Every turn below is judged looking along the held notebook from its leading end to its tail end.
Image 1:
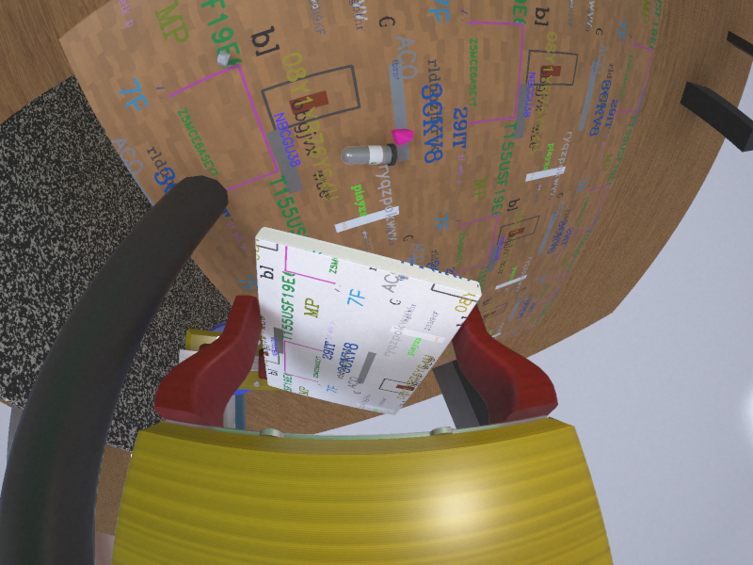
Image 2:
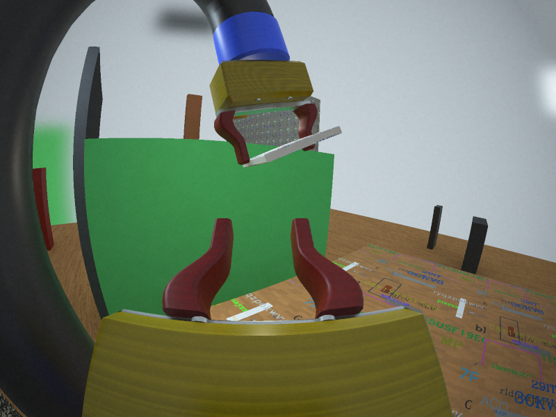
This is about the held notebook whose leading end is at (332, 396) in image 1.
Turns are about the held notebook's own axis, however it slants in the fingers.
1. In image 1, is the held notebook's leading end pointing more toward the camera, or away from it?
Away
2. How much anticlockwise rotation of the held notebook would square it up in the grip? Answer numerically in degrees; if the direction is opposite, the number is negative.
-10
